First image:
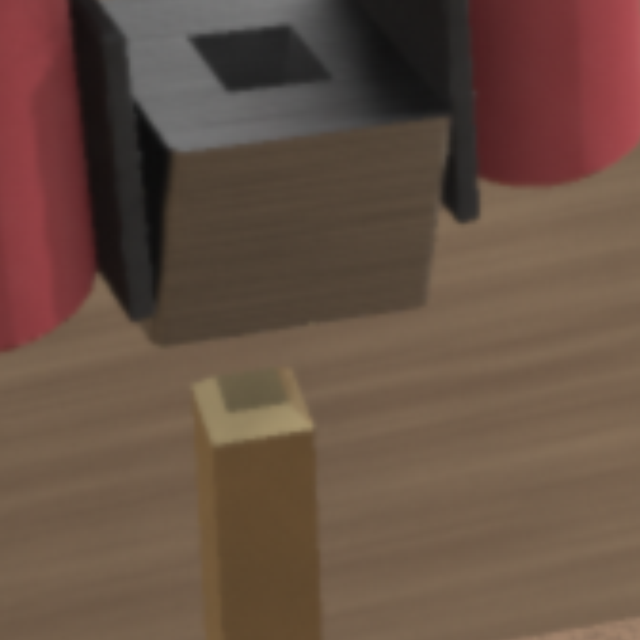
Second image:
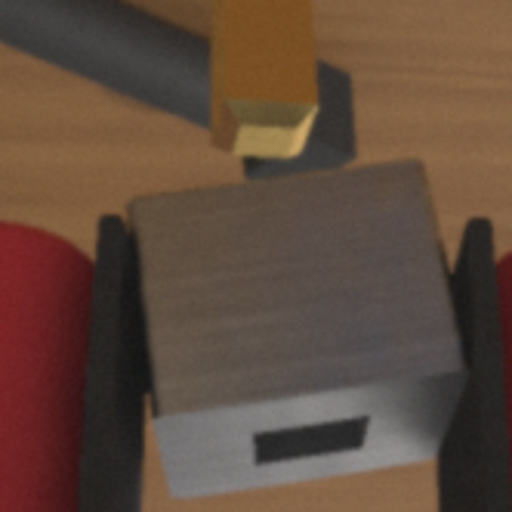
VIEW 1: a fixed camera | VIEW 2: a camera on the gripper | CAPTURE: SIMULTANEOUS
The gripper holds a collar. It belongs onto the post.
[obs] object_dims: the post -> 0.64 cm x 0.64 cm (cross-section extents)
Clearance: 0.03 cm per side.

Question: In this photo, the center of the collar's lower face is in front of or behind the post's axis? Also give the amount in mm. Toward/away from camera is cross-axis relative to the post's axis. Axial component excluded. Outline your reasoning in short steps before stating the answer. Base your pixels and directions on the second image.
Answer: The second image: leading end at (274, 240), post at (264, 141)
The first image: leading end at (238, 249), post at (251, 389)
Let g be the gap along the axis, d the offset away from the second image's camera, and s the offset to the right in the second image
s ≈ 0.5 mm
In the second image it looks 6.4 mm out along the axis: 0.86 g + 0.51 d = 6.4
In the first image it looks 8.5 mm out along the axis: 0.81 g - 0.55 d + 0.21 s = 8.5
Solving: g = 8.8 mm, d = -2.3 mm
Answer: in front, 2.3 mm
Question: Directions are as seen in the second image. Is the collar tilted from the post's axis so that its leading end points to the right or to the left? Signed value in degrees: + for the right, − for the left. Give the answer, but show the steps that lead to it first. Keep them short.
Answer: Leading end at (274, 240)
10 mm back along its center line: (300, 386)
If it were straight, that would be at (279, 386)
The difference has a component of 21.2 px to the right
At about 16.32 px/mm, that's 21.2 / 16.32 = 1.3 mm
Its rear end leans asin(1.3 / 10) = 7° that way, so its leading end points to the left
Answer: -7
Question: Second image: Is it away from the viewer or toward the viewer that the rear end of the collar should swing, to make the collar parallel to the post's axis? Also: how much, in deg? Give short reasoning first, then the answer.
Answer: Leading end at (274, 240)
10 mm back along its center line: (300, 386)
If it were straight, that would be at (279, 386)
The difference has a component of 1.7 px away from the viewer
At about 5.73 px/mm, that's 1.7 / 5.73 = 0.3 mm
Its rear end leans asin(0.3 / 10) = 2° that way, so its leading end points toward the viewer
Answer: toward, 2°
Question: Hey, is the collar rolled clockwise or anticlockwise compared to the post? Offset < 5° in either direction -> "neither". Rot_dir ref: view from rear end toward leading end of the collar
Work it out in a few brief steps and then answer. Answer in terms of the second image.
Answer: Across its leading end, its midline runs from (135, 260) to (410, 220)
Matched to the post, that would run from (135, 249) to (406, 230)
So it's rolled about 10° anticlockwise
Answer: anticlockwise
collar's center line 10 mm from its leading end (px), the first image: (253, 109)
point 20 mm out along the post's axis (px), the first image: (239, 113)
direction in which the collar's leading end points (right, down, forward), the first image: [-0.10, 0.93, 0.36]
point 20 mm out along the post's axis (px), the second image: (272, 417)
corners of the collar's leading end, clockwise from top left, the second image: (122, 195), (425, 153), (398, 276), (146, 313)
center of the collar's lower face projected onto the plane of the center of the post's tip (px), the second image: (270, 124)
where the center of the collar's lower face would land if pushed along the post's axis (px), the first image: (244, 367)
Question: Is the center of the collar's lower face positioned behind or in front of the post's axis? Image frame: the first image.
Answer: behind
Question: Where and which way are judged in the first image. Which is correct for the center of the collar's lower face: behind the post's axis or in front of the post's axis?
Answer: behind
